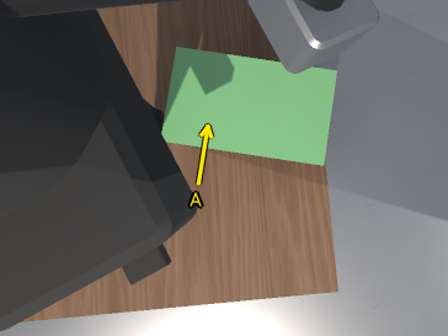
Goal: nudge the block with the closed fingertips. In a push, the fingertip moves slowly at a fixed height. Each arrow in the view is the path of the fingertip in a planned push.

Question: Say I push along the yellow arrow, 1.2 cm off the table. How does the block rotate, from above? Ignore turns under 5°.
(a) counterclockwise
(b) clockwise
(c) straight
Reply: b
